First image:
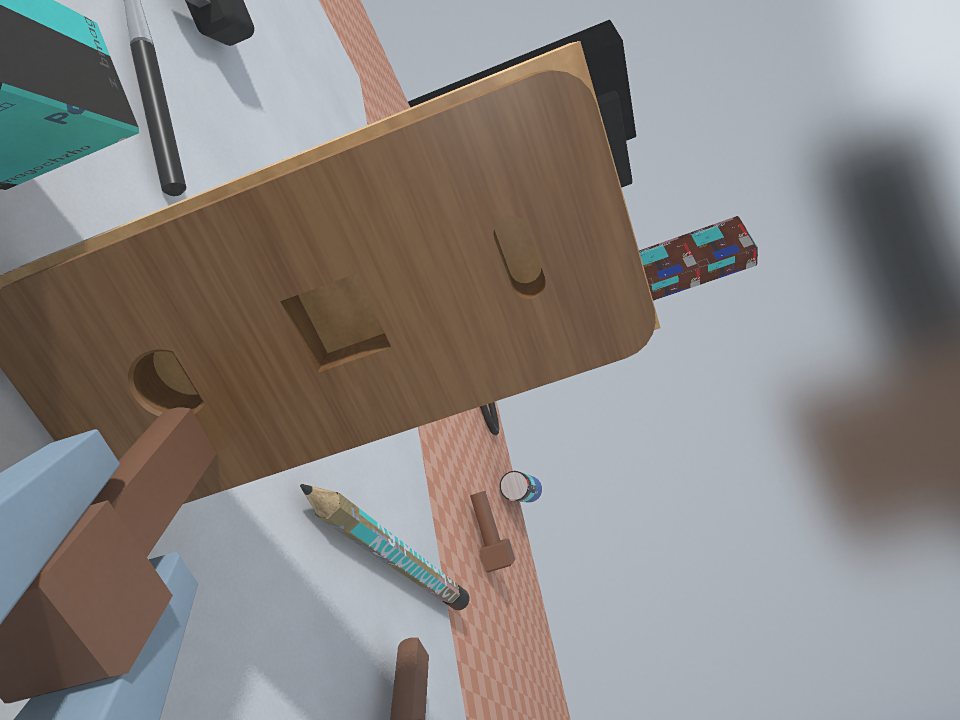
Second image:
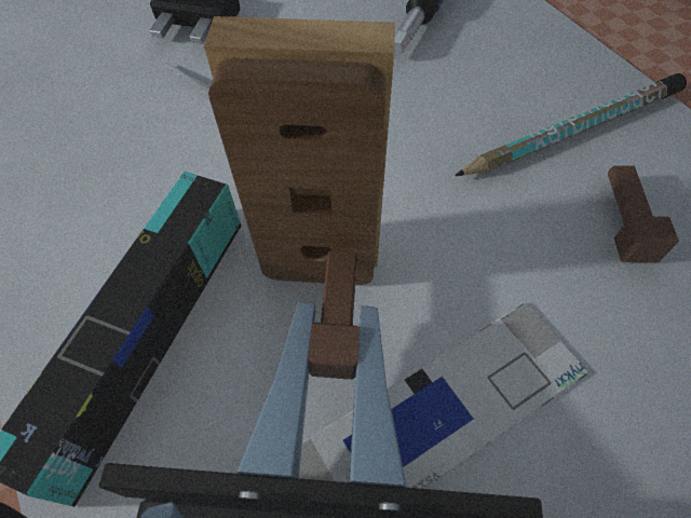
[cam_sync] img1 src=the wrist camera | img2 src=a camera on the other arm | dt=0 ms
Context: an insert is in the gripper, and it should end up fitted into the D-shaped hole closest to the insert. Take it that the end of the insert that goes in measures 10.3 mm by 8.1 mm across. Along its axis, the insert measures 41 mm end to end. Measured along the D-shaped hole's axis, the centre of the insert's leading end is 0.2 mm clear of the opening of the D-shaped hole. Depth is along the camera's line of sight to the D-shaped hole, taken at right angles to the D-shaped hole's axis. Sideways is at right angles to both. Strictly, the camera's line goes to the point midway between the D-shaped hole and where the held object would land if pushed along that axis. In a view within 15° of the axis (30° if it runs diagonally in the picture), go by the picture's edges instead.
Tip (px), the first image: [187, 436]
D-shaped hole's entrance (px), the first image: [167, 385]
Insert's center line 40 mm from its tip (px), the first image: [26, 642]
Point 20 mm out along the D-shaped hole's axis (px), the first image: [97, 457]
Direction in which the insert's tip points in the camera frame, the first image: [0.00, -0.41, 0.91]
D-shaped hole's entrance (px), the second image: [316, 252]
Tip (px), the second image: [342, 256]
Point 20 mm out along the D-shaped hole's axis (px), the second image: [310, 304]
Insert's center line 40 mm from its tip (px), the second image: [332, 369]
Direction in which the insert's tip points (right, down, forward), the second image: [0.07, -0.85, 0.52]
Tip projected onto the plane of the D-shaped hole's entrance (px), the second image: [342, 256]
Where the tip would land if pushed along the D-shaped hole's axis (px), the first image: [187, 436]
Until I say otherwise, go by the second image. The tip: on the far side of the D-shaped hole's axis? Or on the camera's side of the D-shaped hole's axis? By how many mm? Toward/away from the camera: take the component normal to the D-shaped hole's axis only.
Far side, 1 mm
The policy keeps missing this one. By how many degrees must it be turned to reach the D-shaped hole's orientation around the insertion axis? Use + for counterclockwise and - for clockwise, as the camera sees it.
2°
